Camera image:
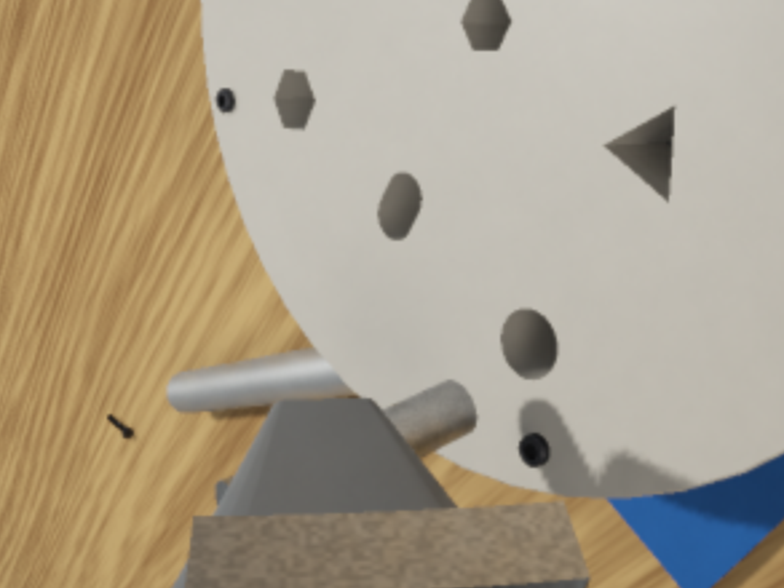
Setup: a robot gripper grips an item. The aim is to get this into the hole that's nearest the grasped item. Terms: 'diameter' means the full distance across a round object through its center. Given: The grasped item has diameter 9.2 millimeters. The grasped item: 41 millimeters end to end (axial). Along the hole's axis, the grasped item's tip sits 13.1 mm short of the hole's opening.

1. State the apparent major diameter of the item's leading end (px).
58
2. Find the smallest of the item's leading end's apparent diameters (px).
34
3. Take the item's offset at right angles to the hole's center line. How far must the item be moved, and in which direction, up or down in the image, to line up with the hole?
6.0 mm up
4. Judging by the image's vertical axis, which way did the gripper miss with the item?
Down
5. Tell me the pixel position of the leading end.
(457, 407)
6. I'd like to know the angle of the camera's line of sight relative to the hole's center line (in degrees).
39
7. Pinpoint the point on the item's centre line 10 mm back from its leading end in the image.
(408, 430)
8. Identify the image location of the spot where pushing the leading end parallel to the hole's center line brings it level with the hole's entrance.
(509, 389)
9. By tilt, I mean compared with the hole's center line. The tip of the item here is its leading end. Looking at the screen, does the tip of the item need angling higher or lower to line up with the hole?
Lower
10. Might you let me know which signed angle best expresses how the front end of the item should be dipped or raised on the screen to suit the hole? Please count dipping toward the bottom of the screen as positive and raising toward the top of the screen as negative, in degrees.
+6°
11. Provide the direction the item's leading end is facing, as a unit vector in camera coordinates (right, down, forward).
[0.86, -0.28, 0.43]
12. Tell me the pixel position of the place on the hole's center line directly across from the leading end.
(476, 360)
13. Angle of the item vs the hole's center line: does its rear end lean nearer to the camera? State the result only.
No
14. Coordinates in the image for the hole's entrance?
(528, 344)
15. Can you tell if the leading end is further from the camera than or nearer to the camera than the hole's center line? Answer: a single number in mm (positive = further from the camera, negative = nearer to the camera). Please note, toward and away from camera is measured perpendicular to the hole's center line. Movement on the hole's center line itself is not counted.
+7.0
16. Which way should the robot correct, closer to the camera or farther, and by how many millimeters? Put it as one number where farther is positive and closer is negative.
-7.0 mm
